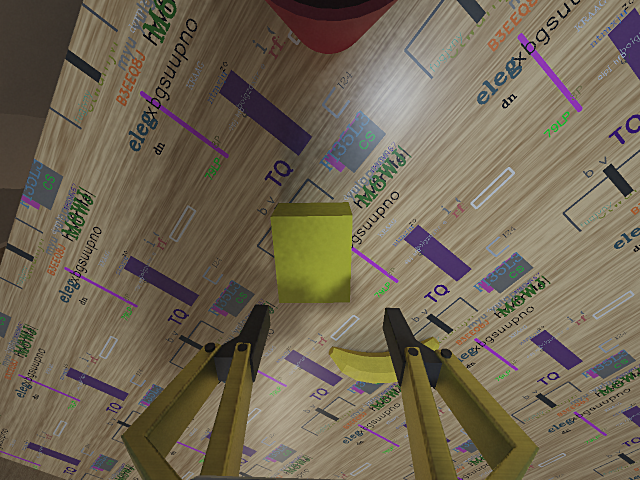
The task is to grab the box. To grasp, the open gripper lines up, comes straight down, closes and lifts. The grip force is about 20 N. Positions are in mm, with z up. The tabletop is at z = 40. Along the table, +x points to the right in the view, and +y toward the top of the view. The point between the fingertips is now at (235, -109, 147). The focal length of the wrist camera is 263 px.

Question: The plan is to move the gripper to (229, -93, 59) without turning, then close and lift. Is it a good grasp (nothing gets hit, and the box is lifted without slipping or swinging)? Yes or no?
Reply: No
